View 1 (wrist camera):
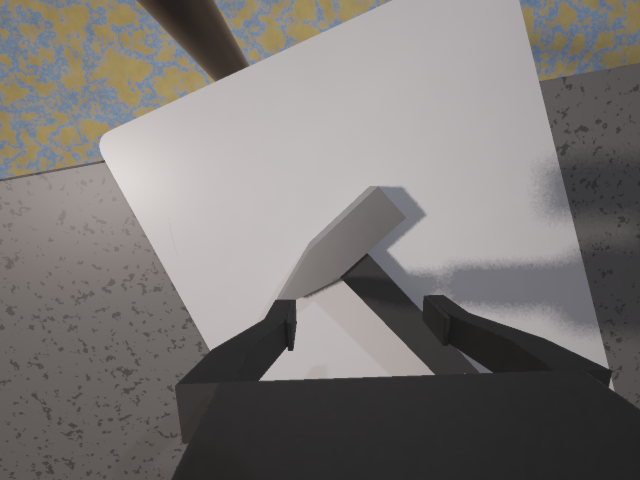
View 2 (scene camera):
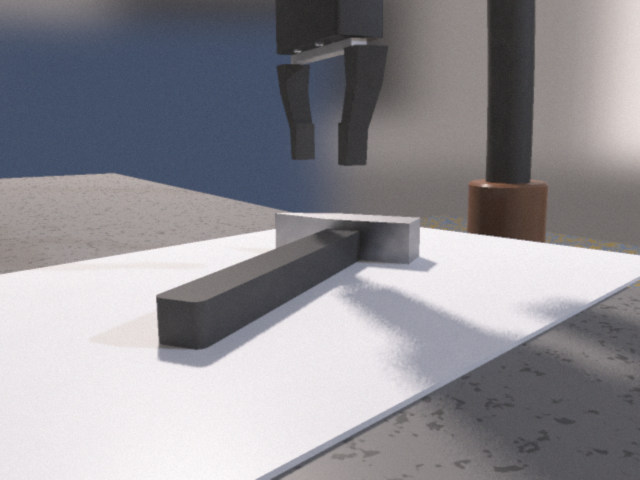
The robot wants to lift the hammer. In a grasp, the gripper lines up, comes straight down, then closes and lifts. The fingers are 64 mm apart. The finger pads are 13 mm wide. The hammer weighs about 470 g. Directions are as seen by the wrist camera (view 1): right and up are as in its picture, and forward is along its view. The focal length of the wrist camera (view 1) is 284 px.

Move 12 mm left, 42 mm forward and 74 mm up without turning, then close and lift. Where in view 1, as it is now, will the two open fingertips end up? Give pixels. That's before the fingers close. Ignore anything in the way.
(282, 182) and (380, 179)

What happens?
A finger catches its edge, and pushes it aside.
